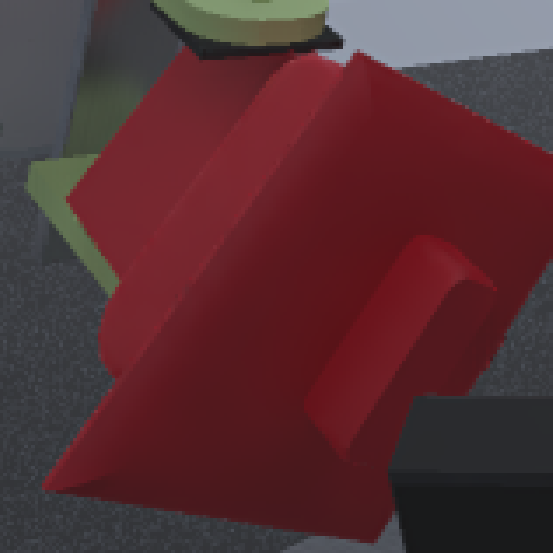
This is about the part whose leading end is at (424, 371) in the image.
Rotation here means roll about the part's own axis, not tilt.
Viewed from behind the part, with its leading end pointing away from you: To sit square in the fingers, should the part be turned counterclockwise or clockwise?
clockwise
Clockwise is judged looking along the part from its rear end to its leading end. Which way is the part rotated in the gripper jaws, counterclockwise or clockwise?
counterclockwise
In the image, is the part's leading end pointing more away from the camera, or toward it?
toward
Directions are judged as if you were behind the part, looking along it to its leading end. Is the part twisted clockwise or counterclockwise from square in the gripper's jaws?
counterclockwise
